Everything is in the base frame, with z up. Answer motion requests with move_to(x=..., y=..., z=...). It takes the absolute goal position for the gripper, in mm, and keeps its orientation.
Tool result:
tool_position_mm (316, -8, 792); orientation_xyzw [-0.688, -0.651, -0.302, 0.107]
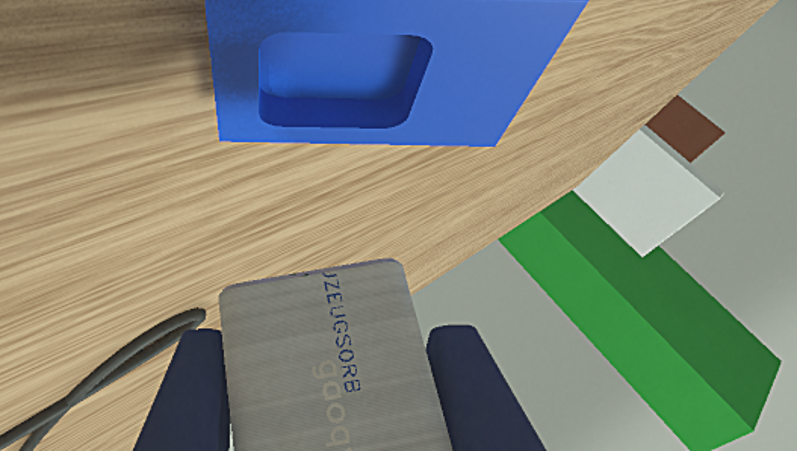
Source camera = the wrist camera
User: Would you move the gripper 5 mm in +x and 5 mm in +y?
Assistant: move_to(x=321, y=-3, z=792)

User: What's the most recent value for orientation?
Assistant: [-0.688, -0.651, -0.302, 0.107]
